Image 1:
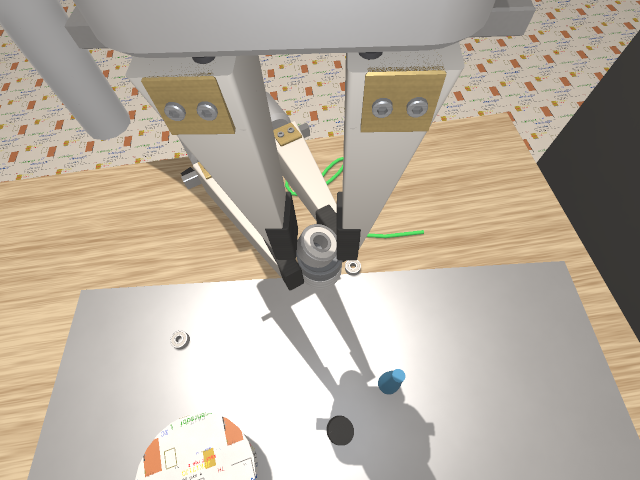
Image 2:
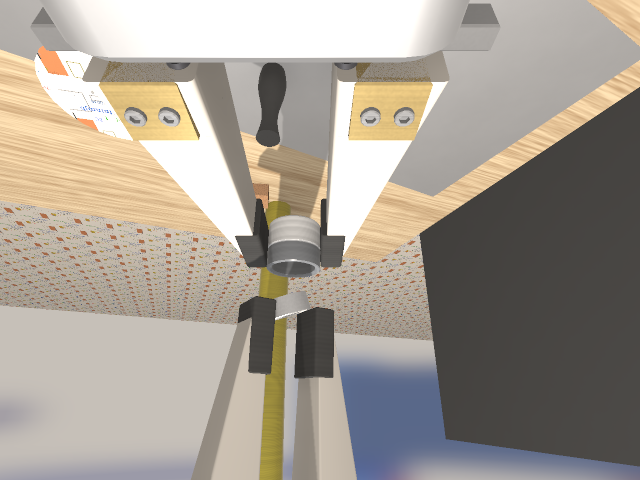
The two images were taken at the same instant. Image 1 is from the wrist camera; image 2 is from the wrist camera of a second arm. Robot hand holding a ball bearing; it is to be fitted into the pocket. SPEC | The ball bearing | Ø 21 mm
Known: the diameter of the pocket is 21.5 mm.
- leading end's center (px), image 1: [315, 249]
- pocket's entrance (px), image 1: [319, 253]
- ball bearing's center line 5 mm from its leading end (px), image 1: [318, 245]
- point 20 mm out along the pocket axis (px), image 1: [318, 236]
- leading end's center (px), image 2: [284, 297]
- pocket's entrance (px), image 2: [293, 269]
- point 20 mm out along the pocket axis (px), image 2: [291, 309]
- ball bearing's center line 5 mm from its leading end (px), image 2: [287, 307]
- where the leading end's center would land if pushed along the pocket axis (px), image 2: [286, 271]
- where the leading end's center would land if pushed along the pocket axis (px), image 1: [315, 259]

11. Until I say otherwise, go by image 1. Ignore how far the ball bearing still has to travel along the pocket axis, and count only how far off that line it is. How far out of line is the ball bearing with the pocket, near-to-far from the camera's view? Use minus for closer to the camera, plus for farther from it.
-4 mm

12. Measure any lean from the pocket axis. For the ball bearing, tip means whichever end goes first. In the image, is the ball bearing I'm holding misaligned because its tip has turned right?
No

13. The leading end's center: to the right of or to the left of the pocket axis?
left

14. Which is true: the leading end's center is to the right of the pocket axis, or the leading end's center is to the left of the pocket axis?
left

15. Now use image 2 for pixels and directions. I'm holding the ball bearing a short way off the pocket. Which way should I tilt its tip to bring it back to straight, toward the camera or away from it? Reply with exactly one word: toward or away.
away

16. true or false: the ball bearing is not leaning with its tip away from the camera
true
